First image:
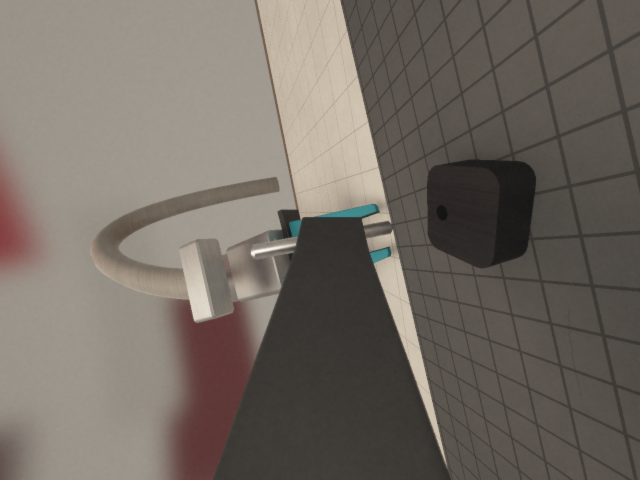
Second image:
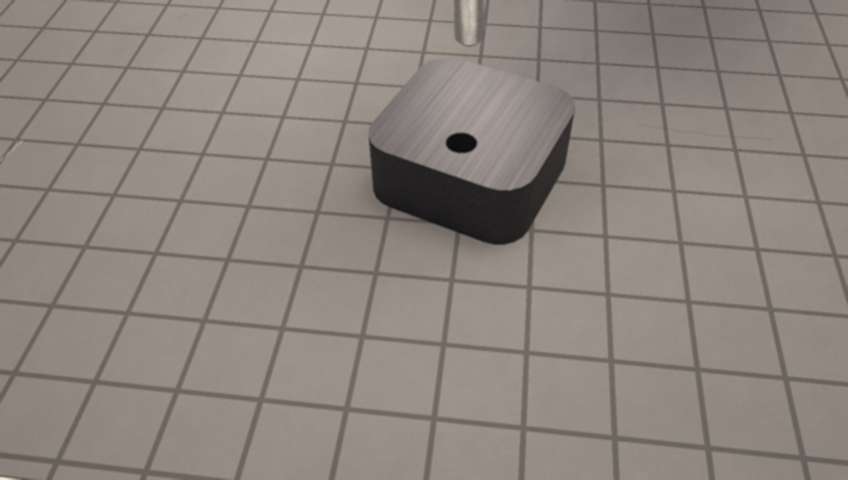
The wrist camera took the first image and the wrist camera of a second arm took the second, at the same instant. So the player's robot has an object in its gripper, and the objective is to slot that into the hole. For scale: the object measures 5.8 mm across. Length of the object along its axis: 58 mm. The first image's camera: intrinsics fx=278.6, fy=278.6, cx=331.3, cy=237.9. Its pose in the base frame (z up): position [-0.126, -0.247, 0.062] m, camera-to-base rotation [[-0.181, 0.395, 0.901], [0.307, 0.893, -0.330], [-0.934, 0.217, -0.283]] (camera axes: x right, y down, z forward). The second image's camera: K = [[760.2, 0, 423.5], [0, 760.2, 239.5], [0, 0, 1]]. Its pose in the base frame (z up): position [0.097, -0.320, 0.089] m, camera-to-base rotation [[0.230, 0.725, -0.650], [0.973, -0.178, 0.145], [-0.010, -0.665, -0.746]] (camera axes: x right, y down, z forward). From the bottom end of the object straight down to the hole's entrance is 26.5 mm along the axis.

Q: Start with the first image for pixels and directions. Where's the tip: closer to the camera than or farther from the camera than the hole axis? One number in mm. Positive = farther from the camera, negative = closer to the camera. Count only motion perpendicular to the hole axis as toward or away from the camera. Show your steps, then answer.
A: The first image: tip at (390, 227), hole at (441, 212)
The second image: tip at (469, 41), hole at (461, 142)
Let g be the gap along the axis, d the offset away from the first image's camera, and s the offset downward in the first image
s ≈ 0.9 mm
In the first image it looks 21.0 mm out along the axis: 0.78 g + 0.62 d = 21.0
In the second image it looks 19.7 mm out along the axis: 0.75 g - 0.65 d - 0.04 s = 19.7
Solving: g = 26.6 mm, d = 0.4 mm
Answer: 0.4
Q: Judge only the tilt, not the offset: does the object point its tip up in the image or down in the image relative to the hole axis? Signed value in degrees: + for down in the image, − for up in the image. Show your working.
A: Tip at (390, 227)
50 mm back along its center line: (273, 248)
If it were straight, that would be at (274, 254)
The difference has a component of 5.7 px up in the image
At about 2.66 px/mm, that's 5.7 / 2.66 = 2.1 mm
Its tail end leans asin(2.1 / 50) = 2° that way, so its tip points down in the image
Answer: 2
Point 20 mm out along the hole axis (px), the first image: (403, 221)
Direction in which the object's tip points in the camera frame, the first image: [0.94, -0.17, 0.29]
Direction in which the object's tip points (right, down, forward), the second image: [0.05, 0.67, 0.74]
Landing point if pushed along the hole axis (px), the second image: (465, 144)
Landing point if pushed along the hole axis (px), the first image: (441, 215)
